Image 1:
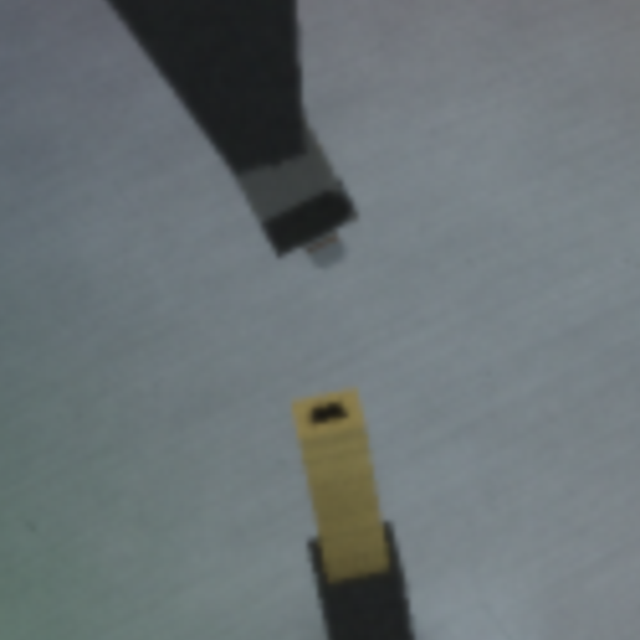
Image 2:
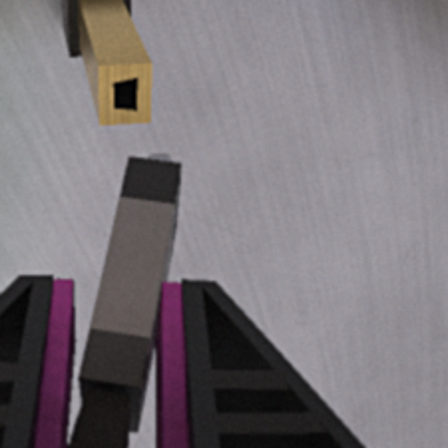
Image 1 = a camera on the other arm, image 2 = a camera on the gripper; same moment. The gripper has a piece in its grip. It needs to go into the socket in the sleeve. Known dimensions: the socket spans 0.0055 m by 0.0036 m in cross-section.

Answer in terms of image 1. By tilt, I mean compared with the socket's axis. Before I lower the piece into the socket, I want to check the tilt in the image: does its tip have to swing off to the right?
No

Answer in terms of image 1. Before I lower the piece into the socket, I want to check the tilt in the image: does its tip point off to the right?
Yes

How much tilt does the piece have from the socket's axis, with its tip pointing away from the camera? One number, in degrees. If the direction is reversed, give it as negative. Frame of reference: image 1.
-18

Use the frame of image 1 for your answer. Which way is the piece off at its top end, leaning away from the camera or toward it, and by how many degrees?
Away from the camera, 18°

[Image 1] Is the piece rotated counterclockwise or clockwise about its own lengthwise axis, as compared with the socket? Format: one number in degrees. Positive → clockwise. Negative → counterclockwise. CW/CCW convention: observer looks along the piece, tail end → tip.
0

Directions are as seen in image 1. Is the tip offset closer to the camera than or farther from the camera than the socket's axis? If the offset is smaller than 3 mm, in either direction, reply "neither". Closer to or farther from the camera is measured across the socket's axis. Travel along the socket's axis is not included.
neither

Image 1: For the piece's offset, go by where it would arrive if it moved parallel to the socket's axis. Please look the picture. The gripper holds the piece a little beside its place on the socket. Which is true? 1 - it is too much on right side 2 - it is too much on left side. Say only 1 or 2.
1

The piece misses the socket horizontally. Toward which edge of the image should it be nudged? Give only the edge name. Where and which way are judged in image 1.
left
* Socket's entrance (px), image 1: (327, 412)
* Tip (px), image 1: (334, 263)
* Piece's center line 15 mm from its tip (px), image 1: (282, 169)
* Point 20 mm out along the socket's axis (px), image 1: (308, 309)
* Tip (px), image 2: (160, 161)
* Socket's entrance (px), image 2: (125, 95)
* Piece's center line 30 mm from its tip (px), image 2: (110, 405)
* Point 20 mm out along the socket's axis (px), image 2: (148, 163)
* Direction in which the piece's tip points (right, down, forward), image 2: [0.21, -0.78, 0.58]
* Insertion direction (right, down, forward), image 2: [-0.09, -0.58, 0.81]
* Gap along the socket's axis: 27 mm
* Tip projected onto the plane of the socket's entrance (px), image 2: (125, 67)
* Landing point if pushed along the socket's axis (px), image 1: (358, 405)

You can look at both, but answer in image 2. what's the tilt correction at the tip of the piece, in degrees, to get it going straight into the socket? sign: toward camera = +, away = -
-11°

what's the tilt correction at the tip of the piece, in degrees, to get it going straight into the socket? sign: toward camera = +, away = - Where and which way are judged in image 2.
-11°
